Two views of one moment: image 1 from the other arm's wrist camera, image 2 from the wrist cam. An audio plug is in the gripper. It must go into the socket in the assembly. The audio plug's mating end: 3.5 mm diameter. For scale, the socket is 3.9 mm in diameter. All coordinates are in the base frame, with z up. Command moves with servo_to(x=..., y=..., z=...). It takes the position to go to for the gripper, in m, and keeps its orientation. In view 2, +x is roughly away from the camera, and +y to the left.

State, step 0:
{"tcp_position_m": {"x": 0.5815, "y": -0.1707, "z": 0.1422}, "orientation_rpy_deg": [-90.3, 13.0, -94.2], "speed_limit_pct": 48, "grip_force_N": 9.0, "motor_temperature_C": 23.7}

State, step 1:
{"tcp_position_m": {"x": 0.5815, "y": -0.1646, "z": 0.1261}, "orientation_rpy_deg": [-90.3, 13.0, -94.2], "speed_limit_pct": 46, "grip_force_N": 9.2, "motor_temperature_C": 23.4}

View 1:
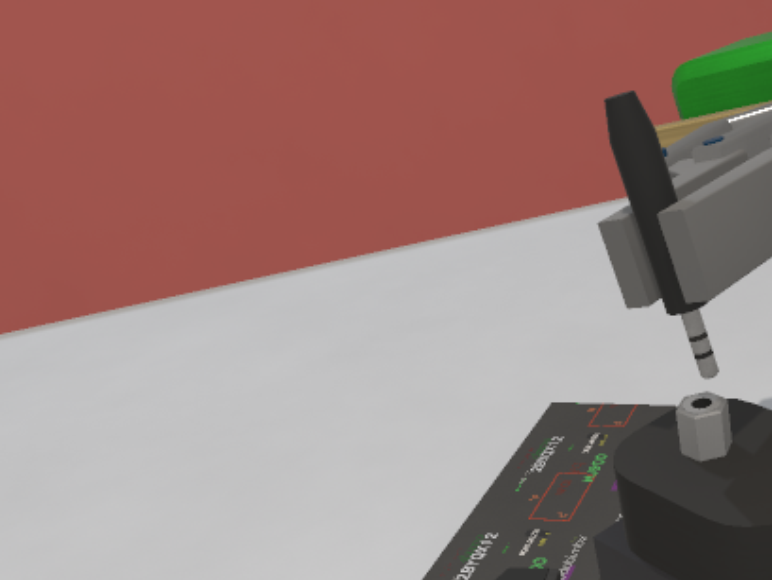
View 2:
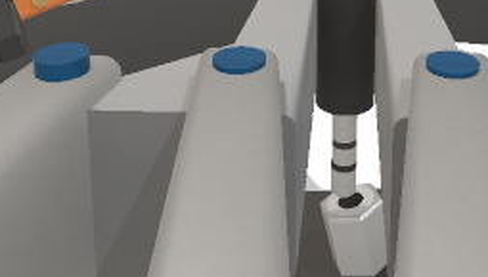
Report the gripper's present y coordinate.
-0.1646 m
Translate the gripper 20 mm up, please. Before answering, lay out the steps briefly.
Now at {"x": 0.5815, "y": -0.1646, "z": 0.1261}
Move by {"x": 0.0000, "y": 0.0000, "z": 0.0200}
x: 0.5815 + 0.0000 = 0.5815
y: -0.1646 + 0.0000 = -0.1646
z: 0.1261 + 0.0200 = 0.1461
Answer: servo_to(x=0.5815, y=-0.1646, z=0.1461)
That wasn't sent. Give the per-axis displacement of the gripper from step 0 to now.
{"x": 0.0000, "y": 0.0061, "z": -0.0161}
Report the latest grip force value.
9.2 N
